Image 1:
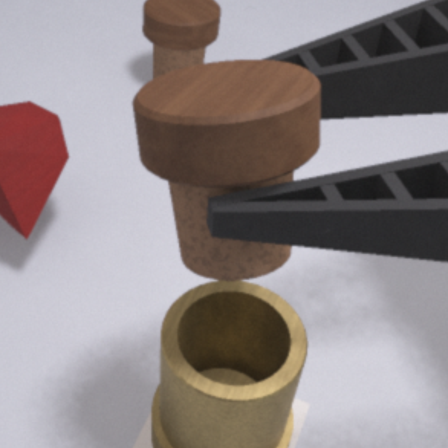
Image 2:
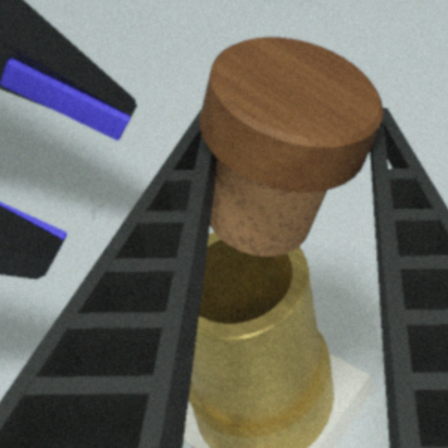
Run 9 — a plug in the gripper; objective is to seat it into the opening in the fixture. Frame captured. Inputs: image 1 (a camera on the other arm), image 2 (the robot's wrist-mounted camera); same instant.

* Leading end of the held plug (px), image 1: (235, 251)
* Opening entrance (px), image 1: (233, 336)
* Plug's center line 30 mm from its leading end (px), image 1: (225, 107)
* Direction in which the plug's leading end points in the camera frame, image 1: [0.13, 0.86, 0.50]
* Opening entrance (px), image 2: (237, 276)
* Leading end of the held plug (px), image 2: (258, 215)
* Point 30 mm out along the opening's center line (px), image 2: (216, 178)
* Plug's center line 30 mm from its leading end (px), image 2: (294, 100)
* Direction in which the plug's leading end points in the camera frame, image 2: [-0.27, 0.82, 0.51]
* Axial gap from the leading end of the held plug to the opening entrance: 19.5 mm
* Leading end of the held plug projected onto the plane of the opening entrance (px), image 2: (270, 277)
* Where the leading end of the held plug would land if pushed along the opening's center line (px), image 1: (227, 308)
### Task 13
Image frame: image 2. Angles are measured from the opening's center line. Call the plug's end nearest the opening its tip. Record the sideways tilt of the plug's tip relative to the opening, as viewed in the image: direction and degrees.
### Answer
Left, 20°
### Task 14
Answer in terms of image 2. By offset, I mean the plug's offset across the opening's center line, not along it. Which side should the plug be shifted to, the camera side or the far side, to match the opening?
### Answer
The far side, 2.2 mm.
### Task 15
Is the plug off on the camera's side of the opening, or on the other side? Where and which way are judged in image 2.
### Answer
the camera's side
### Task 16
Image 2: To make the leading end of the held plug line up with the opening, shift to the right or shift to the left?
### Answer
Left
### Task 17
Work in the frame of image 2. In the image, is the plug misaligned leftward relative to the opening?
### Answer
No
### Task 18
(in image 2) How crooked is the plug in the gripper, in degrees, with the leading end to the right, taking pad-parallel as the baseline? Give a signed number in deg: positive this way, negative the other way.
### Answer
-15
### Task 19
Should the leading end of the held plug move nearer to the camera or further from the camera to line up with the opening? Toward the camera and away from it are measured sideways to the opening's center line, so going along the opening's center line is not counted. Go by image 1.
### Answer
Nearer
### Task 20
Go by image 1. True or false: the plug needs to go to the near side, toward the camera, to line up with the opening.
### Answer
True
